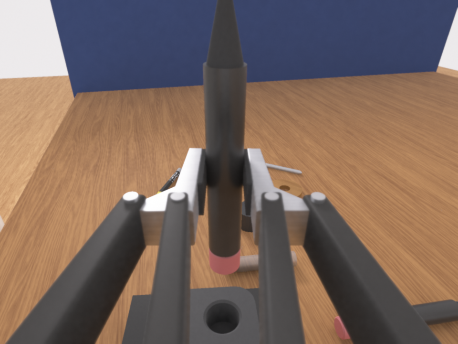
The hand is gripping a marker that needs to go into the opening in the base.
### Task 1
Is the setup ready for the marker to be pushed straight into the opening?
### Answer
Yes. It's lined up and straight, so slide it straight in.
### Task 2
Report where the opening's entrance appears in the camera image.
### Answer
[222, 316]
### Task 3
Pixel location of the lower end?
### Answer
[224, 264]
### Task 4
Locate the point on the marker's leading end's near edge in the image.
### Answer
[224, 274]
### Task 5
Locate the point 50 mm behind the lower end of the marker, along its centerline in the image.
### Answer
[224, 184]
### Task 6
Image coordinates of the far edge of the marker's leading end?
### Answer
[224, 254]
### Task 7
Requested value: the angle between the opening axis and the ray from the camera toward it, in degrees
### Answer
35°
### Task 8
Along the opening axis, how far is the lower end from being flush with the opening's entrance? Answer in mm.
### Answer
44.1 mm
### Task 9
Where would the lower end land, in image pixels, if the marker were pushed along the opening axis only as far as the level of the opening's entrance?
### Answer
[224, 316]
